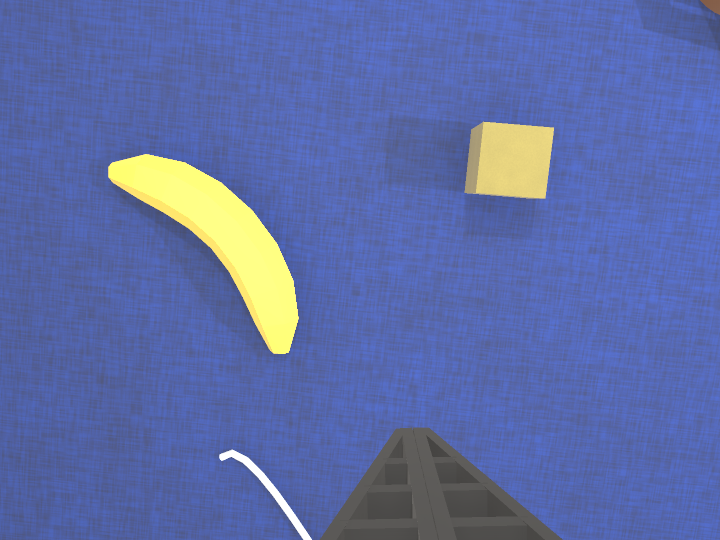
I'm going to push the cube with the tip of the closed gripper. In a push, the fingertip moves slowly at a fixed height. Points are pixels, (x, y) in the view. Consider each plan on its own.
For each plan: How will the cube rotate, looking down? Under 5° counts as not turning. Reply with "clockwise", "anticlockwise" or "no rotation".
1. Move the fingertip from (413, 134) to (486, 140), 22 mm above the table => clockwise
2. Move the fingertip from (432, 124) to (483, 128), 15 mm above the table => clockwise
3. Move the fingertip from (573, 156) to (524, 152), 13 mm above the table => anticlockwise
